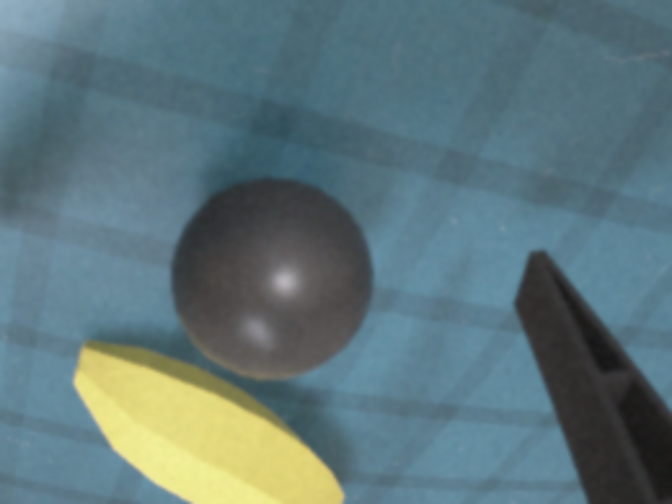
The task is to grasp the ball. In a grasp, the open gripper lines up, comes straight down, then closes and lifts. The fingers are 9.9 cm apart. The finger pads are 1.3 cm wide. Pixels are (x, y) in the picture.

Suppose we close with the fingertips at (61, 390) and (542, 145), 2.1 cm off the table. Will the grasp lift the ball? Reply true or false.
true
